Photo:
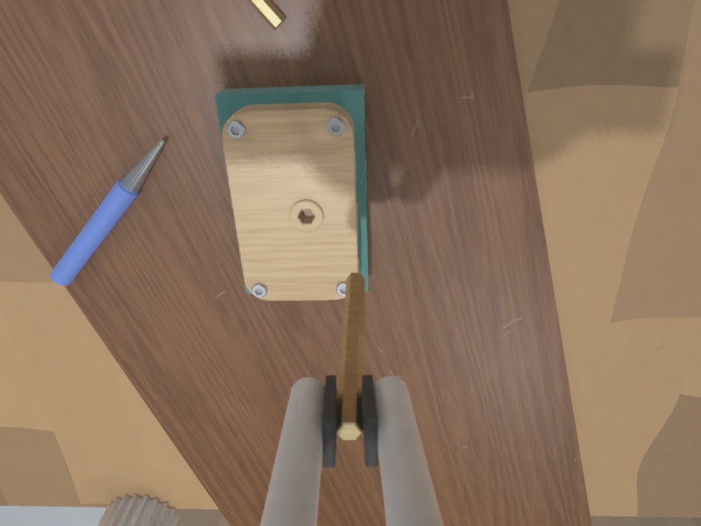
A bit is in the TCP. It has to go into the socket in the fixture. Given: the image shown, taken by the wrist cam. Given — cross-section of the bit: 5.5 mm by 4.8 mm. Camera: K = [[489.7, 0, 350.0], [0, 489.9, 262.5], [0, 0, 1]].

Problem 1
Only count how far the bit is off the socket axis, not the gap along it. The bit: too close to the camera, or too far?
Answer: Too far
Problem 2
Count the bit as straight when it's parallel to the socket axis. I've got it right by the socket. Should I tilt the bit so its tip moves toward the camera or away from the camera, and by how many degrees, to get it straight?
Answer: Tip away from the camera, 2°
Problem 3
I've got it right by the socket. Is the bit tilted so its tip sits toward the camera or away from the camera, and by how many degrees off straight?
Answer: Tip toward the camera, 2°
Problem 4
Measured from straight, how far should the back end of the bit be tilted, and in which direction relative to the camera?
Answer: 2°, toward the camera
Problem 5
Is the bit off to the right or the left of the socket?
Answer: It's off to the right.
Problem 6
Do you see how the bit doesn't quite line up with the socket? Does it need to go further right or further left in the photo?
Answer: It needs to go further left.
